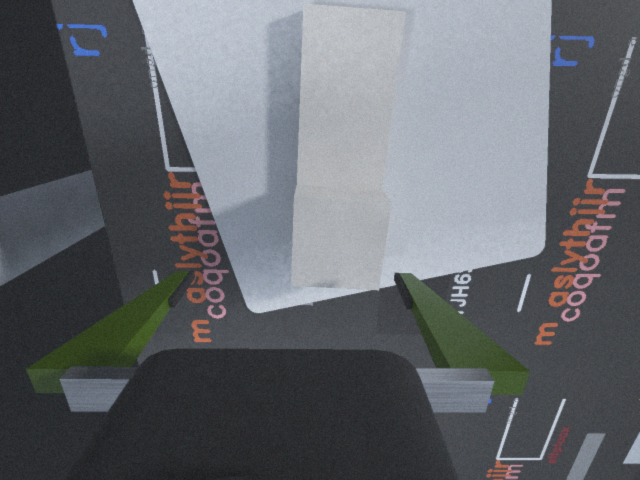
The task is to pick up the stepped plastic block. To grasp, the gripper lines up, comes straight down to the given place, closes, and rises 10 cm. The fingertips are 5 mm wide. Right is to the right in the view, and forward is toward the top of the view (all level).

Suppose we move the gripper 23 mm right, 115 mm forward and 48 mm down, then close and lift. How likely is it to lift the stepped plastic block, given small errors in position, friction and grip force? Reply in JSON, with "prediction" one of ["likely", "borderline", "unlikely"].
{"prediction": "borderline"}
